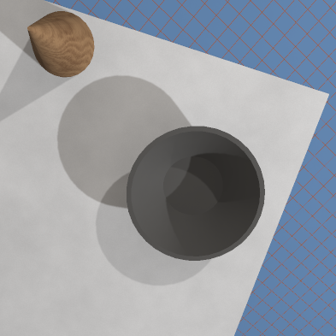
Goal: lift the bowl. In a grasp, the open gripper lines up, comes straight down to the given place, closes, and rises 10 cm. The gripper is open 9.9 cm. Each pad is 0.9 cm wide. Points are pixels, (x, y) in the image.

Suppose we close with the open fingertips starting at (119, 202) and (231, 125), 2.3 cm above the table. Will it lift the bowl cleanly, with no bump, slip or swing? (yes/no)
yes
